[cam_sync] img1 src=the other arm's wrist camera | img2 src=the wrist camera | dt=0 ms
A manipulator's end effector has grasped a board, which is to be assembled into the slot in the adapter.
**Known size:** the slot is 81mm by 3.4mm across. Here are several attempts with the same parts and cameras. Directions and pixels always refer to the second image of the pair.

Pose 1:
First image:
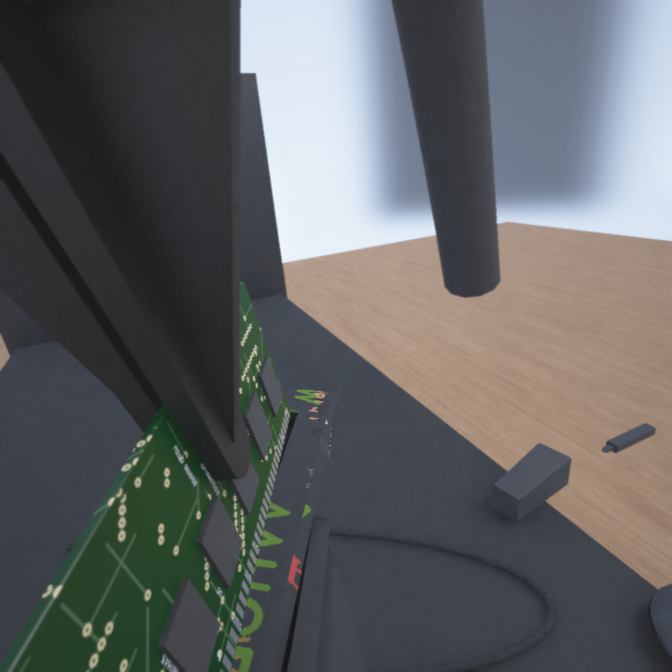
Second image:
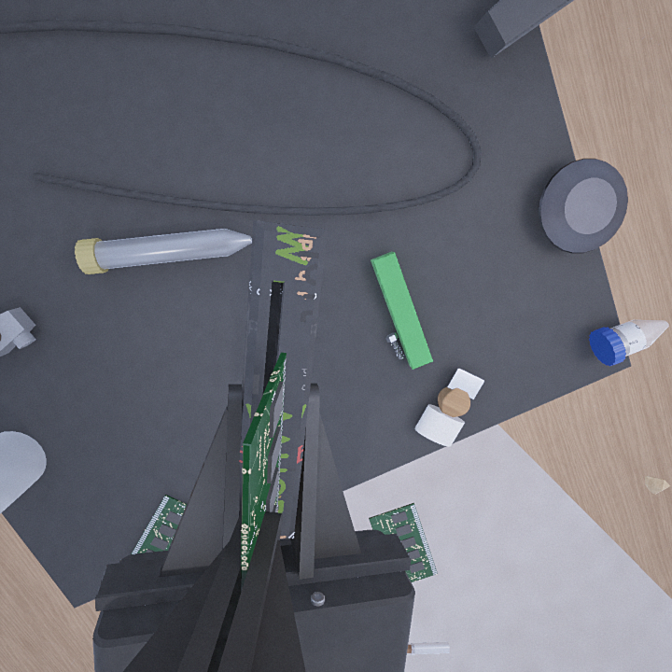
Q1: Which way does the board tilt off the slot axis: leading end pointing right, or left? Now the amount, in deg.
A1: 18° right

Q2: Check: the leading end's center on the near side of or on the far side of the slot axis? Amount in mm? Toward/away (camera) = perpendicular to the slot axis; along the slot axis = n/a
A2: 17.1 mm to the far side

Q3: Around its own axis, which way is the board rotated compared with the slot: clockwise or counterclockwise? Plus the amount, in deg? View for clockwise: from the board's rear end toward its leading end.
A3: 2° counterclockwise

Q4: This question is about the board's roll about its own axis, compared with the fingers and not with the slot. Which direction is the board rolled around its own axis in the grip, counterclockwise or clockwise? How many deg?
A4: 0°

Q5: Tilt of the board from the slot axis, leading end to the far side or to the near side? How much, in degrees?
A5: 4° to the near side
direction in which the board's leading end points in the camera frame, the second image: [0.05, -0.38, 0.92]

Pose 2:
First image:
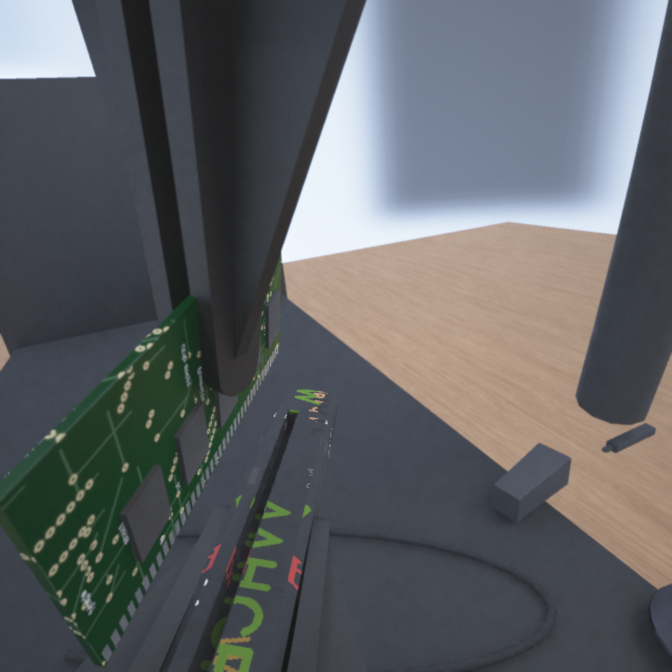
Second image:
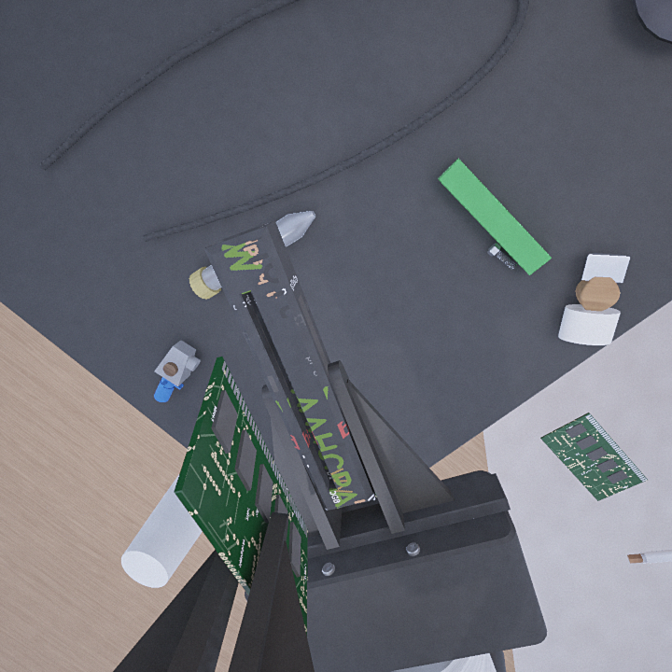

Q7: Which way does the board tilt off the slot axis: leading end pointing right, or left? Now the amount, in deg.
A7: 8° left

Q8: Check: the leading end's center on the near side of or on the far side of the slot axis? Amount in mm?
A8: 9.9 mm to the far side

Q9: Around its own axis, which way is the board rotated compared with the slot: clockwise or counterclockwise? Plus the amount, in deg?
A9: 5° clockwise

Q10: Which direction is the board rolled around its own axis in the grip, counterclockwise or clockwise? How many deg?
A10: 19° counterclockwise

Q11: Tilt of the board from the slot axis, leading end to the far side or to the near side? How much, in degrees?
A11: 8° to the near side
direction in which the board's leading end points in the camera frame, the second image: [-0.05, -0.54, 0.84]

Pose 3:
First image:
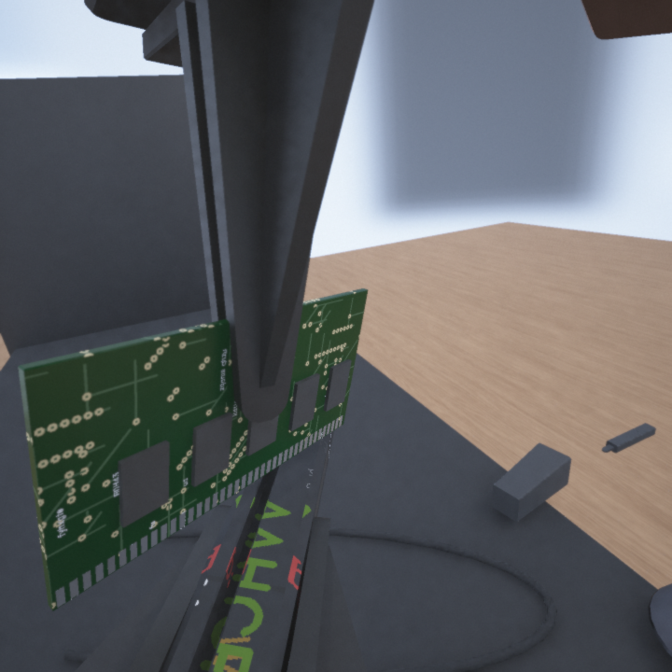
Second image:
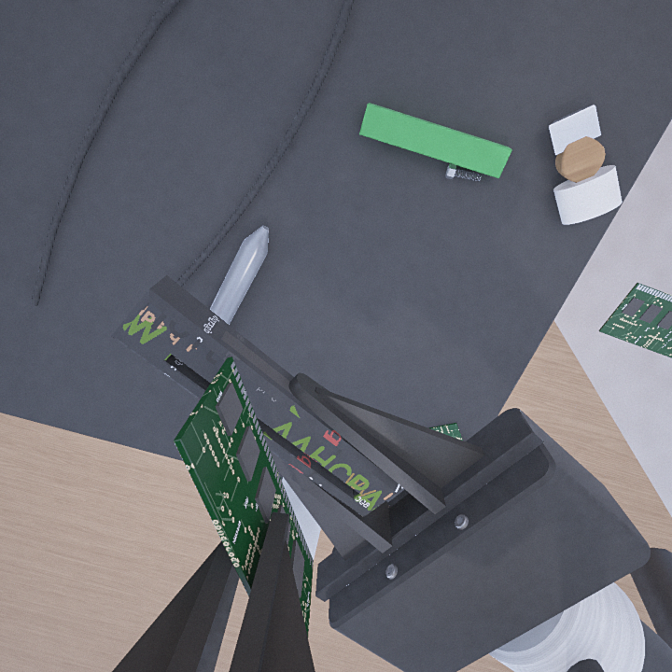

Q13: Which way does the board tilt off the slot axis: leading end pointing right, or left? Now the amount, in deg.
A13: 1° right

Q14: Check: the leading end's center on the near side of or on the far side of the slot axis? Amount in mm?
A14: 5.4 mm to the far side

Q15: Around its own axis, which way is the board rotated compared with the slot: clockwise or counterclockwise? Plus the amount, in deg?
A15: 30° clockwise

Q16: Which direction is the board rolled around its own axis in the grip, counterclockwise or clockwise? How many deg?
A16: 22° counterclockwise

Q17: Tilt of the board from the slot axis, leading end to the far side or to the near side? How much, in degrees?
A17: 5° to the far side
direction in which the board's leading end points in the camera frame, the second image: [0.01, -0.34, 0.94]

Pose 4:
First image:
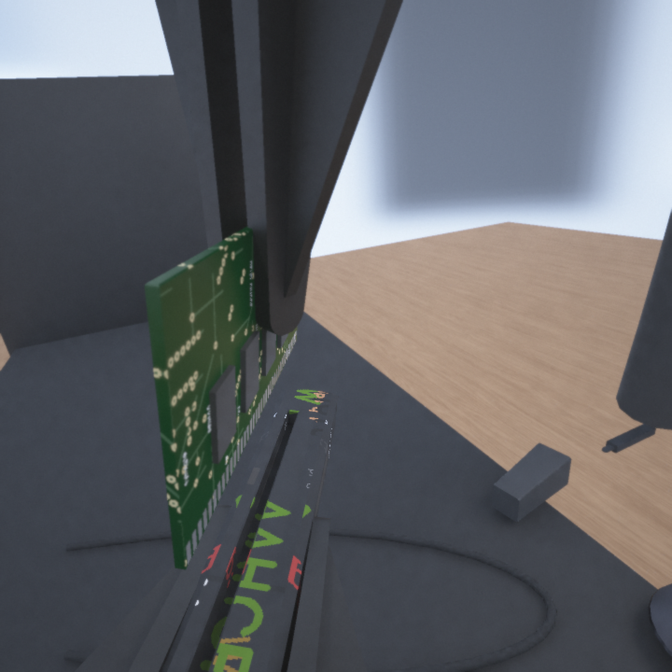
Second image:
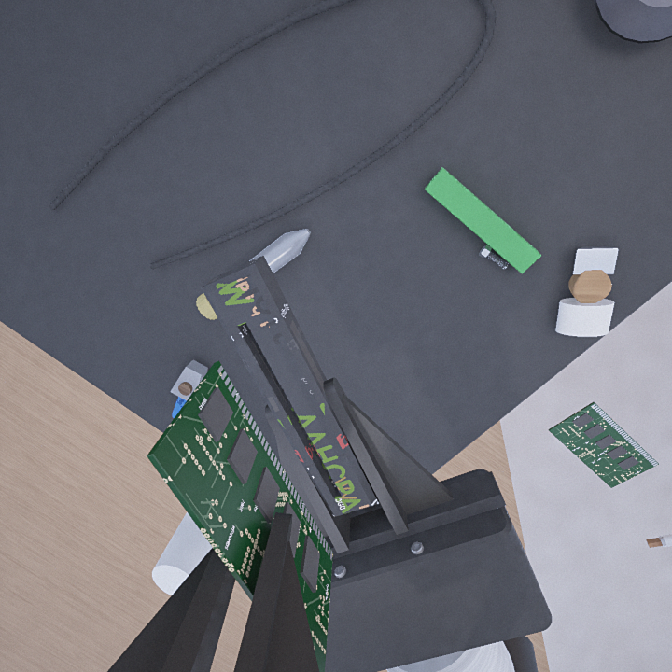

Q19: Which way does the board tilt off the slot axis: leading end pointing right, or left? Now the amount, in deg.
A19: 0°

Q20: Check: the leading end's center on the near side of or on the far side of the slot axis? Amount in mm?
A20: 0.4 mm to the far side

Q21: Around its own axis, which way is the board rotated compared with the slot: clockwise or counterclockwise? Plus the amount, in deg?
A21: 0°

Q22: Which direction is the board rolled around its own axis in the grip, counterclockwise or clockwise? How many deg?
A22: 30° counterclockwise

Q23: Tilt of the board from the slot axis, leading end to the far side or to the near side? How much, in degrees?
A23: 0°
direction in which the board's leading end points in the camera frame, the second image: [0.05, -0.38, 0.92]
